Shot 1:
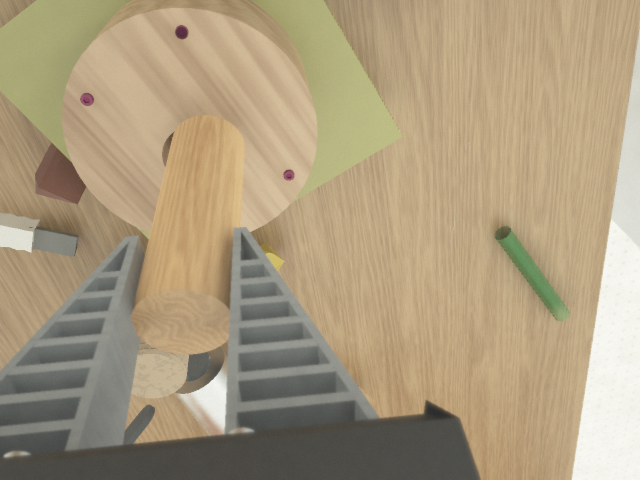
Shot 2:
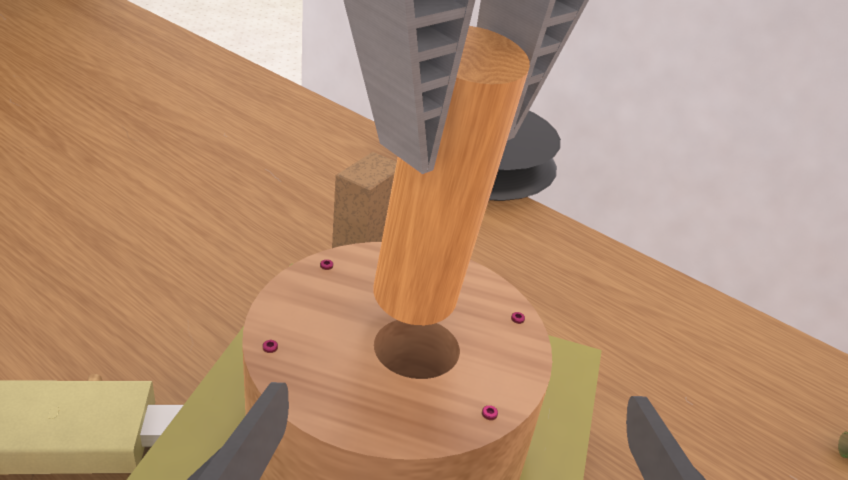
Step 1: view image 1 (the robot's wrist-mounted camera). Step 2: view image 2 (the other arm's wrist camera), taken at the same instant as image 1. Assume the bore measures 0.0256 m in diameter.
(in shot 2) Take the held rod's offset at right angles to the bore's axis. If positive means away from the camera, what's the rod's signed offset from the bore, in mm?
+10.9 mm
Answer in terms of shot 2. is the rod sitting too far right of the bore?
no
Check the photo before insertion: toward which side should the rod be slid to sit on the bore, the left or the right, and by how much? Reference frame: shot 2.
The right, 2.7 mm
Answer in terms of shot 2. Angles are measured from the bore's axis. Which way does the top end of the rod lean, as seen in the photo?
Right
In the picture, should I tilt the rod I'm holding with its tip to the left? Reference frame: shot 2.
No
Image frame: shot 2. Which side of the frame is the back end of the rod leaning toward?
Right
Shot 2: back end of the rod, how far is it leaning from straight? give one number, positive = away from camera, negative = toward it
-7°
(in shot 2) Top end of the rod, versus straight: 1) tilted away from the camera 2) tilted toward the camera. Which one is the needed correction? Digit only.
1
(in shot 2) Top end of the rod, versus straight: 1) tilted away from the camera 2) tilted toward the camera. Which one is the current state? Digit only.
2
